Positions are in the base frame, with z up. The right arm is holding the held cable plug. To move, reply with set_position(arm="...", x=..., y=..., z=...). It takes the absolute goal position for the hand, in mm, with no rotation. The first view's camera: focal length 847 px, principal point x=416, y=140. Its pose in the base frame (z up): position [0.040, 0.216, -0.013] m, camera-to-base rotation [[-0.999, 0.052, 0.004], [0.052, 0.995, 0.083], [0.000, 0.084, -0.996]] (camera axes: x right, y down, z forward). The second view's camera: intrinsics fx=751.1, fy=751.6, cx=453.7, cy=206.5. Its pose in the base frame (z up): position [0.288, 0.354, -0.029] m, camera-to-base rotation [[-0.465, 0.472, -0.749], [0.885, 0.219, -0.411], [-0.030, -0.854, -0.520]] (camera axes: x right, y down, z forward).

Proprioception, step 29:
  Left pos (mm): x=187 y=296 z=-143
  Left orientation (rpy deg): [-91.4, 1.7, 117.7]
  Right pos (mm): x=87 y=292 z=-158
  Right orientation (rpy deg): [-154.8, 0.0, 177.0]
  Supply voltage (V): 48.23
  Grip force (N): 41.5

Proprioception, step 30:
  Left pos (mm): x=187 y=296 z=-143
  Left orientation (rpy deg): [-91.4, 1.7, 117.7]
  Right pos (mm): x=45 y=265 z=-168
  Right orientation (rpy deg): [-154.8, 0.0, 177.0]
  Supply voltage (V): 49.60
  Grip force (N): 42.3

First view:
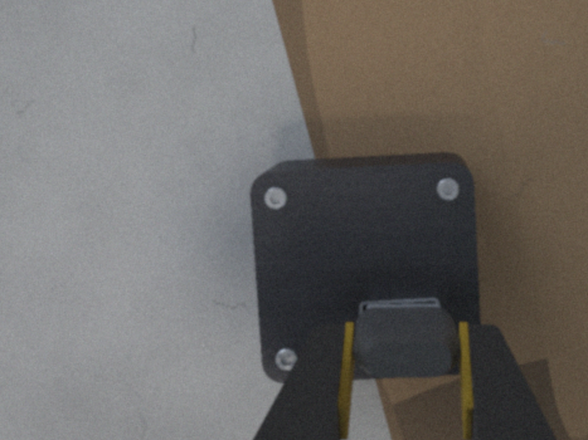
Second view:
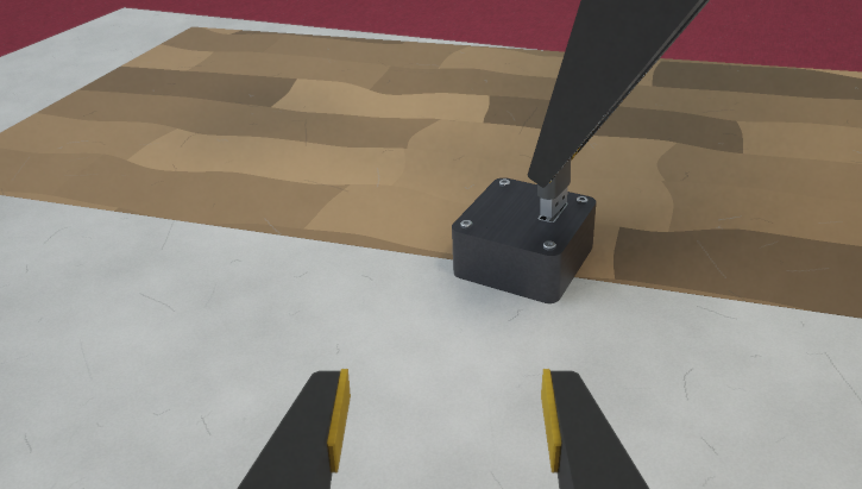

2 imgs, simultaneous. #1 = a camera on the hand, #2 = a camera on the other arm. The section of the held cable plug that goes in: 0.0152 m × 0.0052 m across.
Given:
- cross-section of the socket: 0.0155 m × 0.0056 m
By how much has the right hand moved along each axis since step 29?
x=-42 y=-27 z=-10
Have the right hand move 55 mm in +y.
set_position(arm="right", x=45, y=320, z=-168)
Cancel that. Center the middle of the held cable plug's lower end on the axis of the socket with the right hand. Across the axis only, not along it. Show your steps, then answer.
Now at x=45 y=265 z=-168
Move by x=1 y=0 z=0
x: 45 + 1 = 46
y: 265 + 0 = 265
z: -168 + 0 = -168
Final answer: set_position(arm="right", x=46, y=265, z=-168)
